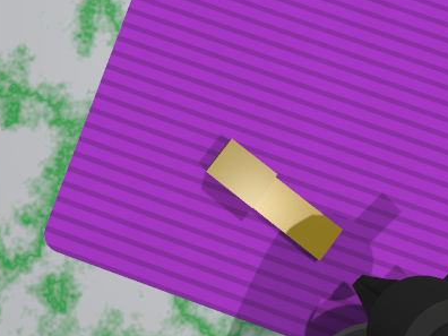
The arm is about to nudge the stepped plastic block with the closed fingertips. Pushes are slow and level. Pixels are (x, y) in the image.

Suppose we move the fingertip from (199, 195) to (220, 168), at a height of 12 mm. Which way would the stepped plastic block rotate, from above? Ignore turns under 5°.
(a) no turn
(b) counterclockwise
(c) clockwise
c
